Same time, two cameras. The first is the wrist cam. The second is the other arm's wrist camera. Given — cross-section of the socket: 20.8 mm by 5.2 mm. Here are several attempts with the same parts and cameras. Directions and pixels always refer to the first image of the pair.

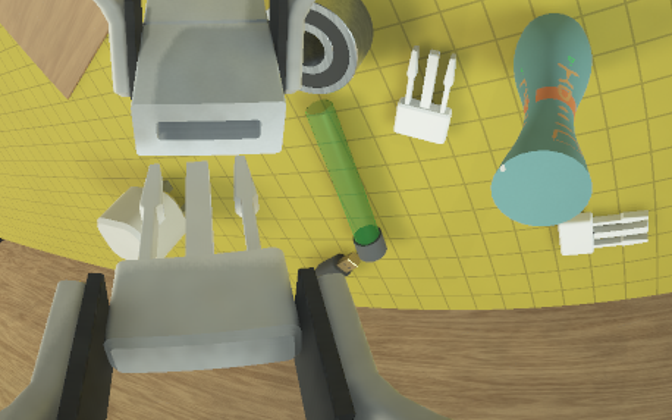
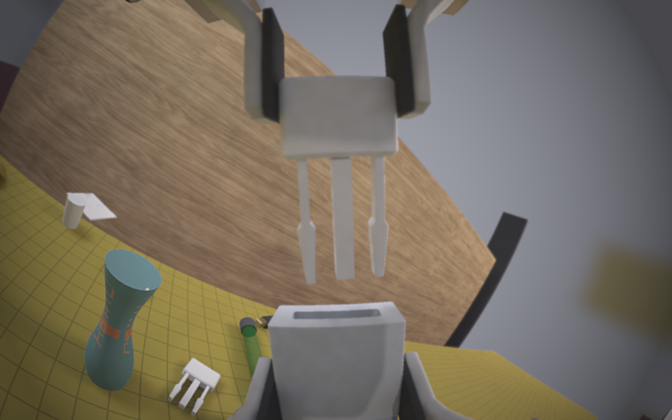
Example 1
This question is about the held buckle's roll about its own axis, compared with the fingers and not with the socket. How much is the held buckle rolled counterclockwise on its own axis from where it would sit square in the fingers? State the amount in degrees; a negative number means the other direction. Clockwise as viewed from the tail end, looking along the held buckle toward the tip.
+5.1

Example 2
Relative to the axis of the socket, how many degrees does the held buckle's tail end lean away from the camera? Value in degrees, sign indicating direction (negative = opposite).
-15.2

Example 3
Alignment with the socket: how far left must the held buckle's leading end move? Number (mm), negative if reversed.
-2.2

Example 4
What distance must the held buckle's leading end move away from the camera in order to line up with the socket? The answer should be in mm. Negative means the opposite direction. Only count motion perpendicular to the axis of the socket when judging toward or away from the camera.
-1.6

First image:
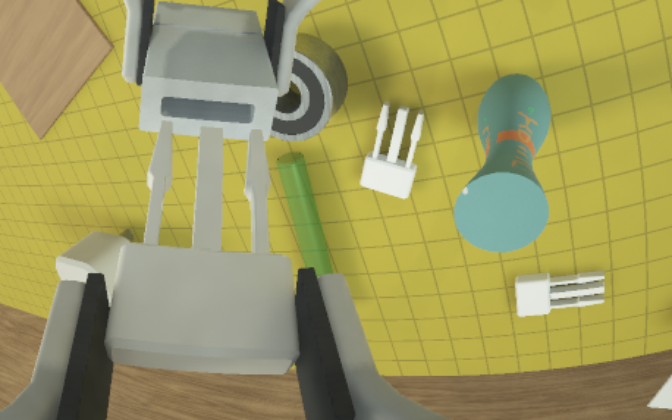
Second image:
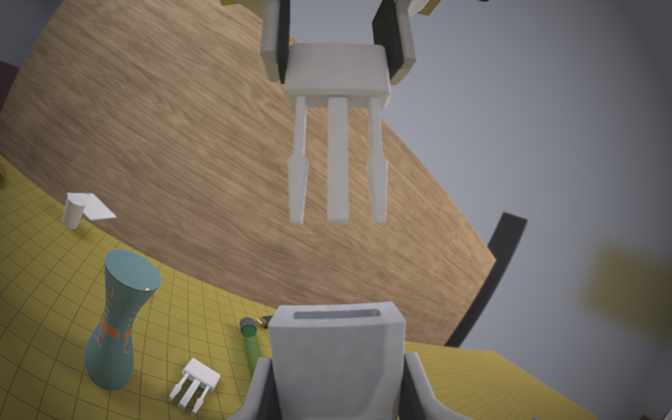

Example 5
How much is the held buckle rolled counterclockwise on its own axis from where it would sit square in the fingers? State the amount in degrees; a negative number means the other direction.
-6.1

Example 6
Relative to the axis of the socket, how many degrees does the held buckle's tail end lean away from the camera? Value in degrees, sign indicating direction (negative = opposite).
+7.7

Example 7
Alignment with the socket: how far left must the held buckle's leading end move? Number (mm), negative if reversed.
+0.4

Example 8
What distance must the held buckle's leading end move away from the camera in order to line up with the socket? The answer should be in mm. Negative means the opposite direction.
+8.6

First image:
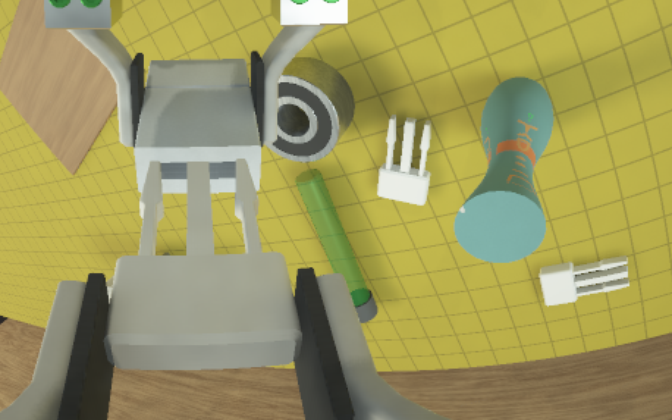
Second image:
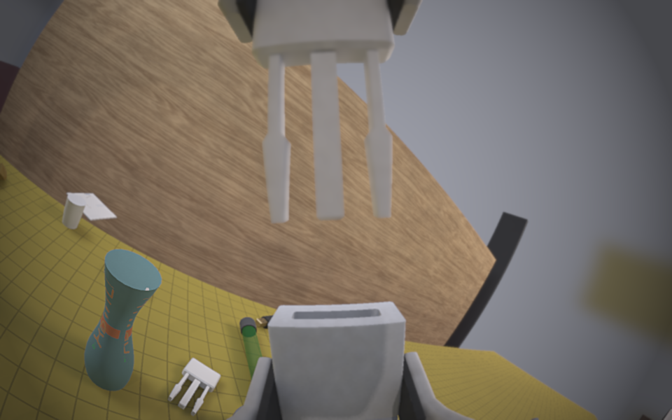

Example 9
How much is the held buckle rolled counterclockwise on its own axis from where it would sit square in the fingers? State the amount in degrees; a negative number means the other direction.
0.0

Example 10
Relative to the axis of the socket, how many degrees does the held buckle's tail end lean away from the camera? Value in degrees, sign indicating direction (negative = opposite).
-5.3

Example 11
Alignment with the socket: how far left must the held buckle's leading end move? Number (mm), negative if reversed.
0.0

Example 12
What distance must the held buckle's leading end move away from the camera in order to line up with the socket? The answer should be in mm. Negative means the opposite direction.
+18.1

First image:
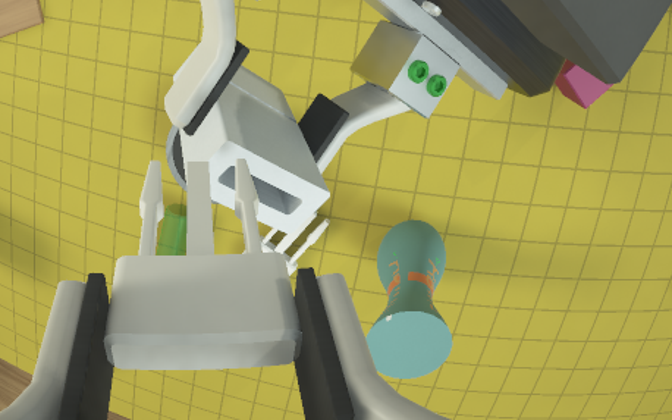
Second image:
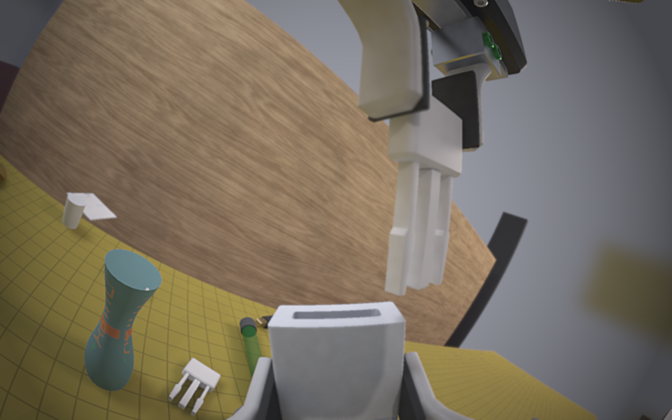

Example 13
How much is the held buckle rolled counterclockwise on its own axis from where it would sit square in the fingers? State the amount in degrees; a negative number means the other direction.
0.0

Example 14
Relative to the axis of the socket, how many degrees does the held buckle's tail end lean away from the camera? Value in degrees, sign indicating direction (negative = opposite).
-7.0

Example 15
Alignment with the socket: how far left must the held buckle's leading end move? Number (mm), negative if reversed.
-11.2

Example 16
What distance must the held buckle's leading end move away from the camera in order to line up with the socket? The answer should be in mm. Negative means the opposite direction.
+15.0

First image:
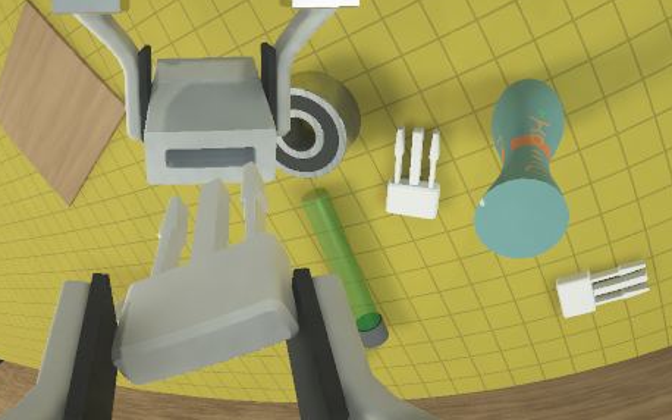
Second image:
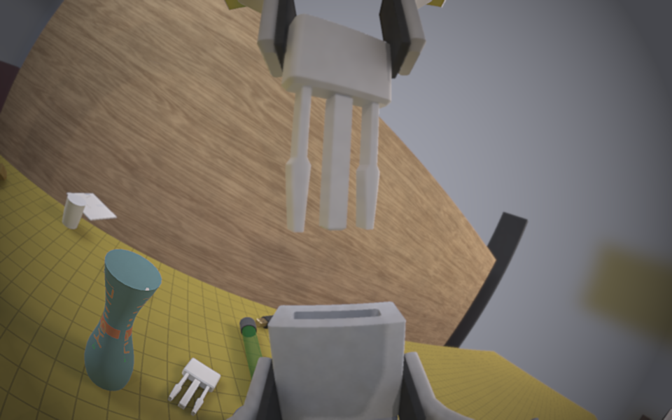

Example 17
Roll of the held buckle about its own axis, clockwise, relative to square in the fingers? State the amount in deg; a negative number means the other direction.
-27.6

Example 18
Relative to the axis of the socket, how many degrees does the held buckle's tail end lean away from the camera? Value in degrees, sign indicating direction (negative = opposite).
-7.2

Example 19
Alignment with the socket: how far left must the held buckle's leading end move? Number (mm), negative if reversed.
+0.5

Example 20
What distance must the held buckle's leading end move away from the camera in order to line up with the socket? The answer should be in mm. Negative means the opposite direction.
+5.6

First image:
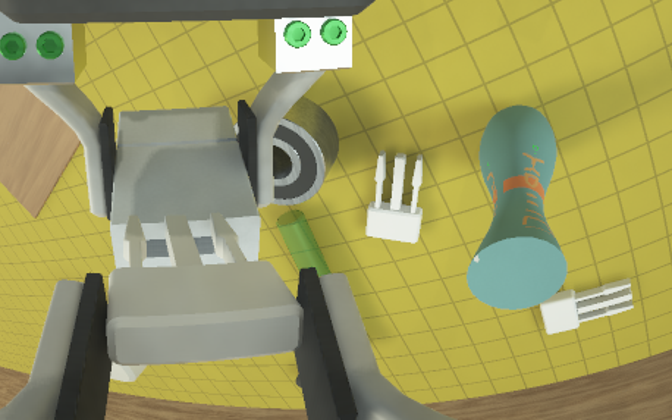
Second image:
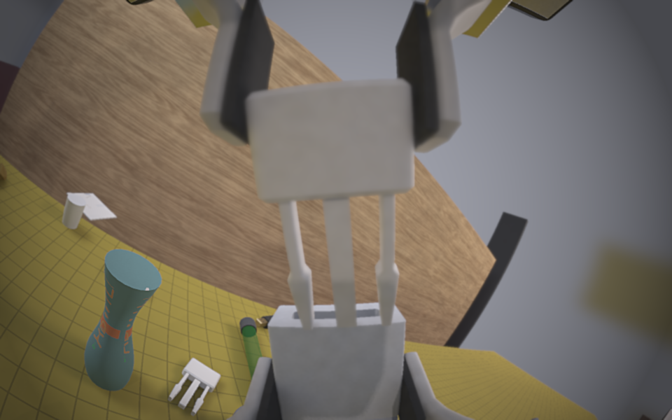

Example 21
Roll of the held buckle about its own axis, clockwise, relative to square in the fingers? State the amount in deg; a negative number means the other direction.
+1.1

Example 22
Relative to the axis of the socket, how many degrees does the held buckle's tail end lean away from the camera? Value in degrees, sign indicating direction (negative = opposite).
-21.6

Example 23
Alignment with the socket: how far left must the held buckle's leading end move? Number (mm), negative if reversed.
-1.9

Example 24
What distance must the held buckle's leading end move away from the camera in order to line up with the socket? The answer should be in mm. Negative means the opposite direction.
+7.6
